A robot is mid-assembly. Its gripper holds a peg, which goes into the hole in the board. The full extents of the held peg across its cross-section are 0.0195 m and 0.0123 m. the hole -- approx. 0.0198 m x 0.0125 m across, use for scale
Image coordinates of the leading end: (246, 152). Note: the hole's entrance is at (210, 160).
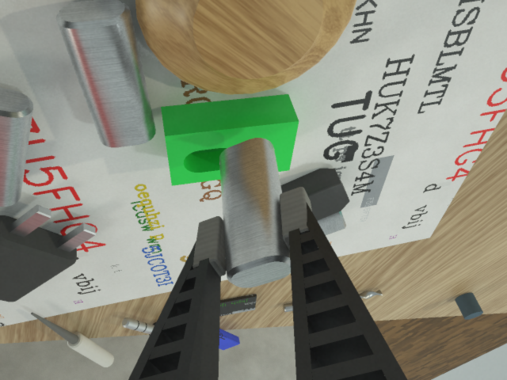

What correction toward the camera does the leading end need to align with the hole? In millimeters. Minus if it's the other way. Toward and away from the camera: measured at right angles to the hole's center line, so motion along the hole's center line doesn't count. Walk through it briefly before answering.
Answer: Leading end at (246, 152), hole at (210, 160)
Gap along the axis ≈ 7.9 mm
Pushed straight in, it lands at (241, 136)
Its miss has a component of 16.6 px toward the camera
Scale that way ≈ 1.83 px/mm
Offset = 16.6 / 1.83 = 9.1 mm
Final answer: -9.1

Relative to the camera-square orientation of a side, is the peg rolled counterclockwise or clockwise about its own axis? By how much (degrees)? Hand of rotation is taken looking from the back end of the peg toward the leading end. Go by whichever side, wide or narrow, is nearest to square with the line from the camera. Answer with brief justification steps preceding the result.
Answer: Across its leading end, its midline runs from (224, 160) to (268, 143)
Square to the camera, that would run from (222, 155) to (270, 149)
So it's rolled about 19° counterclockwise
Final answer: 19 deg counterclockwise

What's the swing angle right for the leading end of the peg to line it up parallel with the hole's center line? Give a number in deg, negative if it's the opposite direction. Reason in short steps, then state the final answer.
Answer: Leading end at (246, 152)
30 mm back along its center line: (254, 221)
If it were straight, that would be at (266, 224)
The difference has a component of 10.7 px left
At about 3.29 px/mm, that's 10.7 / 3.29 = 3.3 mm
Its back end leans asin(3.3 / 30) = 6° that way, so its leading end points right
Final answer: -6

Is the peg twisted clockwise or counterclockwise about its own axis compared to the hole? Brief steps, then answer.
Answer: Across its leading end, its midline runs from (224, 160) to (268, 143)
Matched to the hole, that would run from (221, 153) to (270, 151)
So it's rolled about 26° counterclockwise
Final answer: counterclockwise

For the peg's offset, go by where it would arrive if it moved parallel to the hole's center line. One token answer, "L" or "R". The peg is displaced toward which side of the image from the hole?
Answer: R

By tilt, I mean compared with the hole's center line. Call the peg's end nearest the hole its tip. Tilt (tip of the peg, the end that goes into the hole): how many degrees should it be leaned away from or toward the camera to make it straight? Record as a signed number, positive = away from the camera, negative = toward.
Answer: -5°

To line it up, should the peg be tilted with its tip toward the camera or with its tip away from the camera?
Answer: Tilt it 5° with its tip toward the camera.

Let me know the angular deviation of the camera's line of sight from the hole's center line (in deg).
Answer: 50

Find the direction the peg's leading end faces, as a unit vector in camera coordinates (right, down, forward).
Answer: [-0.09, -0.75, 0.65]

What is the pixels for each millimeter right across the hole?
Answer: 2.7
